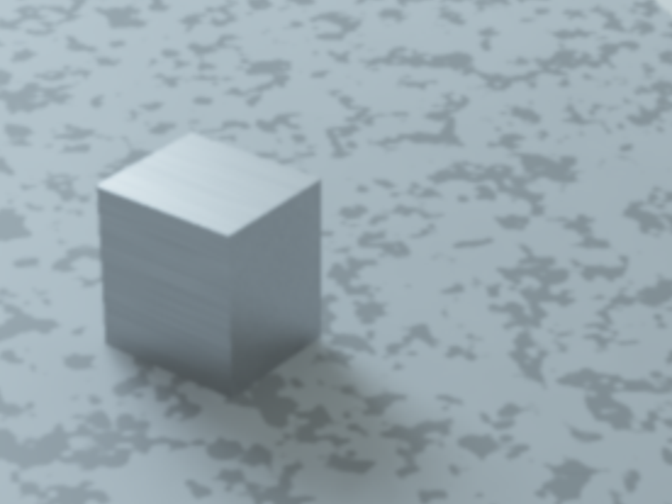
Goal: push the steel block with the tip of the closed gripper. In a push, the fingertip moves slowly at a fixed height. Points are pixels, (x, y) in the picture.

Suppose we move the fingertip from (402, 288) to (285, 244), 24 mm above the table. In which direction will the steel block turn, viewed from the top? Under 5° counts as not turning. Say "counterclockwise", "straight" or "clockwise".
counterclockwise
